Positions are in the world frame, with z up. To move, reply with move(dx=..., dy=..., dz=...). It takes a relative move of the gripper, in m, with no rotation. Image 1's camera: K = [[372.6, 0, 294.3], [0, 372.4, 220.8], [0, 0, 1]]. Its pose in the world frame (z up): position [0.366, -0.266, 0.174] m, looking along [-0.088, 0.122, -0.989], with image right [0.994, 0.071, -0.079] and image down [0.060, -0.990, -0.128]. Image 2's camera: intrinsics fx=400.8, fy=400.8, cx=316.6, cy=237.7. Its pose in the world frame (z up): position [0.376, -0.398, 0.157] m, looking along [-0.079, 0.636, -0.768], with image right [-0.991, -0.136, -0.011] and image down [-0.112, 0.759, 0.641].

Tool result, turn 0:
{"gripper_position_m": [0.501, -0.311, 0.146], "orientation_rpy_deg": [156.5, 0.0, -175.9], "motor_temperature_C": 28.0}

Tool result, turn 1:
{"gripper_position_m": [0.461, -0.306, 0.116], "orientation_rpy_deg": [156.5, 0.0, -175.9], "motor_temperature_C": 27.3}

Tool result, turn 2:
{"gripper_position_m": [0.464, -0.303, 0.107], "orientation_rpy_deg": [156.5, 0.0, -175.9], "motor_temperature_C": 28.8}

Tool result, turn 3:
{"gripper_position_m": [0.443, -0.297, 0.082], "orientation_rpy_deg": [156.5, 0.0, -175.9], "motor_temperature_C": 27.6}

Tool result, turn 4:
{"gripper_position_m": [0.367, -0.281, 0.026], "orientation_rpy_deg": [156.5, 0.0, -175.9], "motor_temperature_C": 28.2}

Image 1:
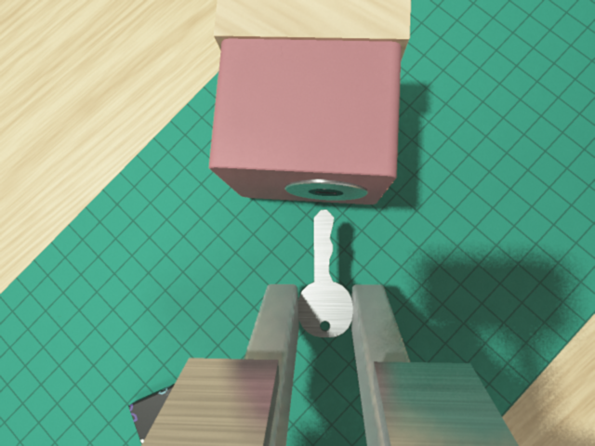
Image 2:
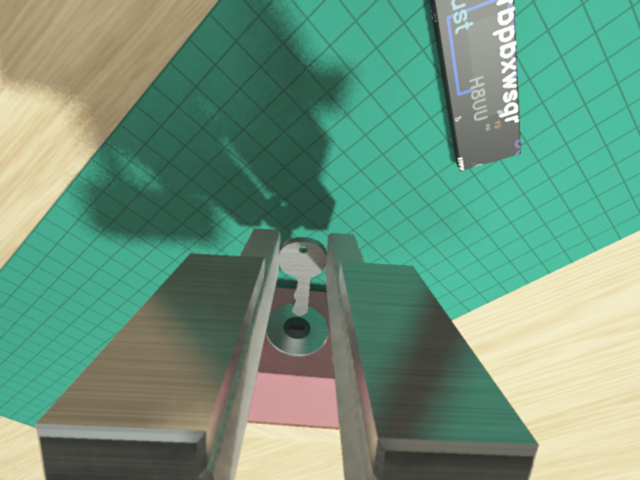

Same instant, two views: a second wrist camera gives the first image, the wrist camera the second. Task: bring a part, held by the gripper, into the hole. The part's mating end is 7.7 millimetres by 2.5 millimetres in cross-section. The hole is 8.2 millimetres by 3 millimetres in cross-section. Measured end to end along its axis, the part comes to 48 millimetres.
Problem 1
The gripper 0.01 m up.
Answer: move(dx=0.000, dy=0.000, dz=0.010)
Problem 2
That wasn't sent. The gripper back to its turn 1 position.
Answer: move(dx=0.094, dy=-0.025, dz=0.090)
